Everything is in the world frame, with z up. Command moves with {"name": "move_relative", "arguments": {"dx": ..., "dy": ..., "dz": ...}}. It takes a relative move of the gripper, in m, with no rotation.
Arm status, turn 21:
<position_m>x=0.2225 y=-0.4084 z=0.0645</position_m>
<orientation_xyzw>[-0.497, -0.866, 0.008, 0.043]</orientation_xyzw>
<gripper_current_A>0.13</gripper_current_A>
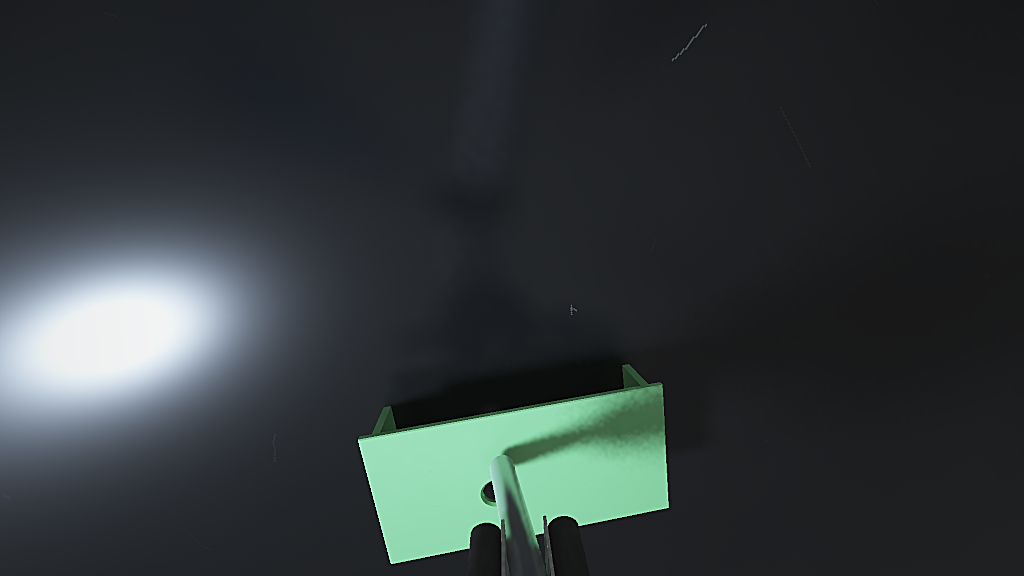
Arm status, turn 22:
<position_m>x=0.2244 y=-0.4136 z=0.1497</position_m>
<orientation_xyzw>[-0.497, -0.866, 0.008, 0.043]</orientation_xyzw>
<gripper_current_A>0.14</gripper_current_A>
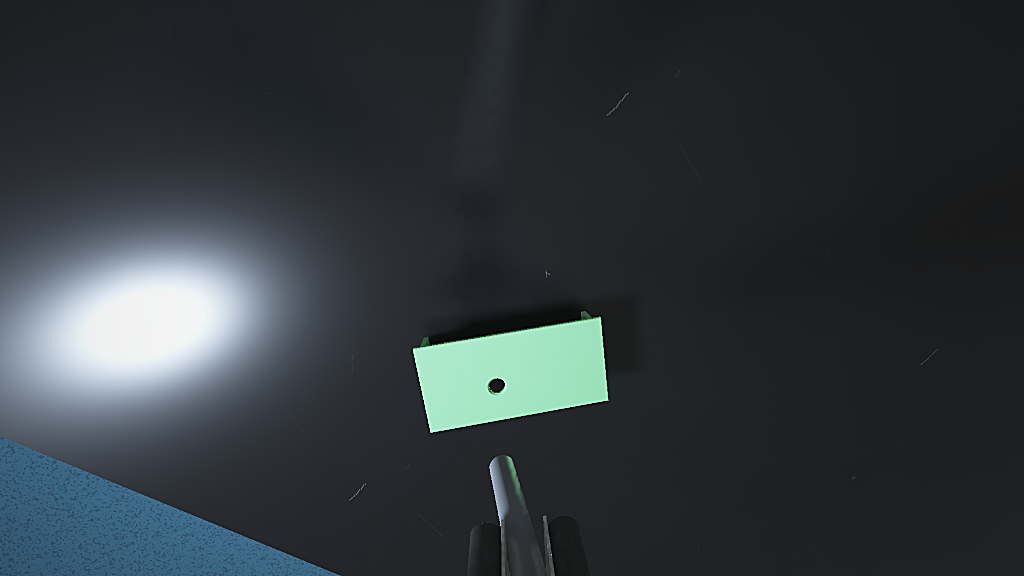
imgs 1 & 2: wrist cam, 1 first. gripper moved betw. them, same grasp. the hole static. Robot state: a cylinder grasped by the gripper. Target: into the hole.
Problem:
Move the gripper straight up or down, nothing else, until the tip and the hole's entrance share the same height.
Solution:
{"name": "move_relative", "arguments": {"dx": 0.0000, "dy": 0.0000, "dz": -0.0883}}

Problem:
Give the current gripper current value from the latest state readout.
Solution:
0.14 A

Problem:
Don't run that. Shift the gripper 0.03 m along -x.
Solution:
{"name": "move_relative", "arguments": {"dx": -0.0300, "dy": 0.0000, "dz": 0.0000}}
